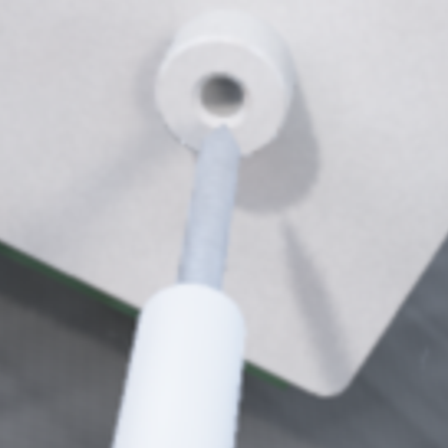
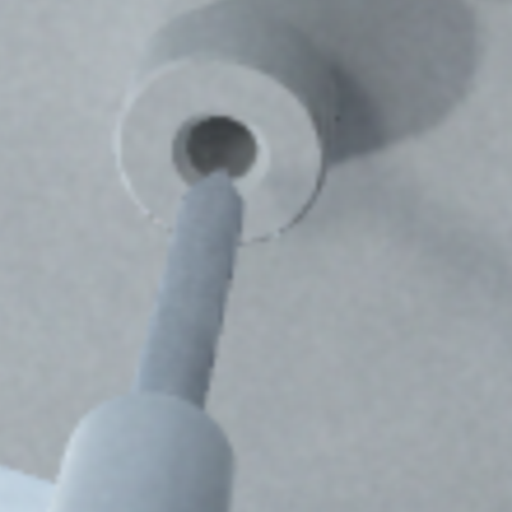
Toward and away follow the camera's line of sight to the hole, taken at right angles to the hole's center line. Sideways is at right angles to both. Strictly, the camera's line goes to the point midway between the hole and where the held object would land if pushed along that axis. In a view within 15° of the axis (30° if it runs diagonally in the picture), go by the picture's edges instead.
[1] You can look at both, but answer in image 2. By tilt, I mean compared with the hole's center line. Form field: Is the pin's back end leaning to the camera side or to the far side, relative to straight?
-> The back end leans 4.0° to the camera side.
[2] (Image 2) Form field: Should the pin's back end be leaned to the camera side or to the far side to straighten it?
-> The back end should be leaned 4.0° to the far side.
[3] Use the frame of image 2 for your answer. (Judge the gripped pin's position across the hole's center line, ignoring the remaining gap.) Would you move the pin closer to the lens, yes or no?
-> No
